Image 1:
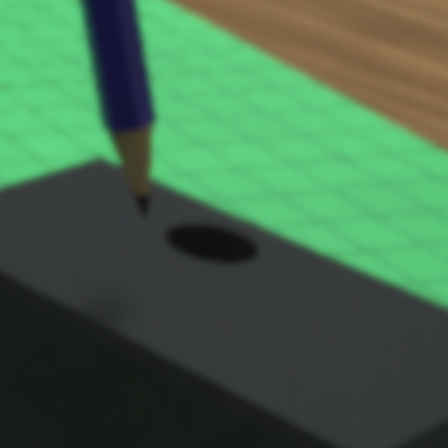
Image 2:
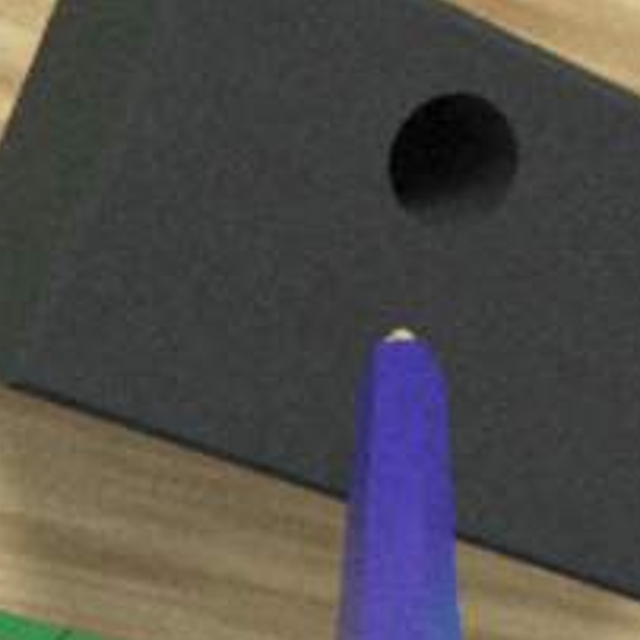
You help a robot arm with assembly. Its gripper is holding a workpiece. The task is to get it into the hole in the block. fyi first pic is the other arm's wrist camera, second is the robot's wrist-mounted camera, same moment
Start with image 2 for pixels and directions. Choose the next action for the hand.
Tilt the workpiece's back end 19 deg to the right, pivoting on its leading end. Move the workpiece 7.5 mm to the right and 13.1 mm toward the top of the picture. Then push it straight in.
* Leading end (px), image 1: (145, 215)
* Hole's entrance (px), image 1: (211, 243)
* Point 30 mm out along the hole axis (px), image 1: (254, 35)
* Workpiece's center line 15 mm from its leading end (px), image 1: (126, 106)
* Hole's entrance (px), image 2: (454, 162)
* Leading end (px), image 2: (401, 331)
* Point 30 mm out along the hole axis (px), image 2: (595, 241)
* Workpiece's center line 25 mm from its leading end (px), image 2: (400, 426)
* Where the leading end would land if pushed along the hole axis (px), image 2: (375, 308)
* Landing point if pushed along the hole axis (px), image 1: (136, 265)
